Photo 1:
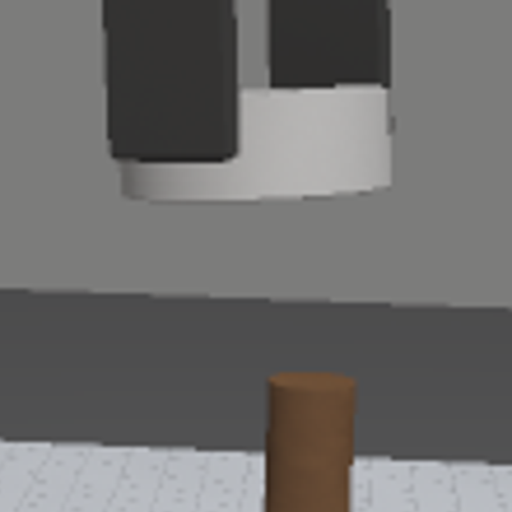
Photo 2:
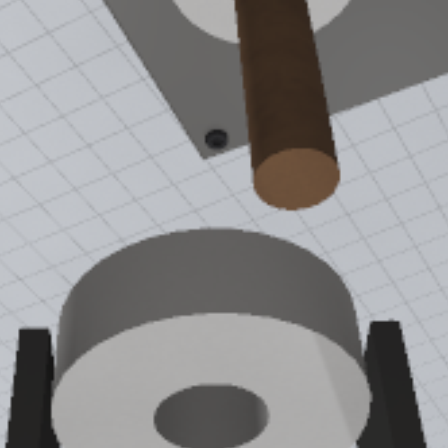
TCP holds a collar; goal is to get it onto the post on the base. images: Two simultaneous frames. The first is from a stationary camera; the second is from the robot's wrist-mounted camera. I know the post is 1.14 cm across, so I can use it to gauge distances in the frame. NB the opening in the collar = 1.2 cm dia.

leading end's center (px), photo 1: (255, 190)
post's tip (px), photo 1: (312, 380)
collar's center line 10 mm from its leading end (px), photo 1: (252, 109)
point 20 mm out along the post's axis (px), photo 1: (318, 228)
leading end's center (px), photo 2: (207, 334)
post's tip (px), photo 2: (296, 180)
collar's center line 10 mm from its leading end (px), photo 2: (210, 404)
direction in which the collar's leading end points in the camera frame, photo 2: [0.02, -0.57, 0.82]
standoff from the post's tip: 26 mm
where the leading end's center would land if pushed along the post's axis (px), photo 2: (200, 171)
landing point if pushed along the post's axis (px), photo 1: (248, 394)
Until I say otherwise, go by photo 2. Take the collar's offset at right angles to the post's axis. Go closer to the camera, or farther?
Farther.
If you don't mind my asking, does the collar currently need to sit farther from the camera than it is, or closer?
farther
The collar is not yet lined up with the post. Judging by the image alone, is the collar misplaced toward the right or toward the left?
Toward the left
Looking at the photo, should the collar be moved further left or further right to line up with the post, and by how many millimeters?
Further right, 12 mm
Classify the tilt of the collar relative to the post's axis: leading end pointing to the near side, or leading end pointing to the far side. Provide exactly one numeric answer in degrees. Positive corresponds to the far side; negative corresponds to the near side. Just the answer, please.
4.4
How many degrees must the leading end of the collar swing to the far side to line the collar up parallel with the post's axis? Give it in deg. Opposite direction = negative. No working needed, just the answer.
-4.4
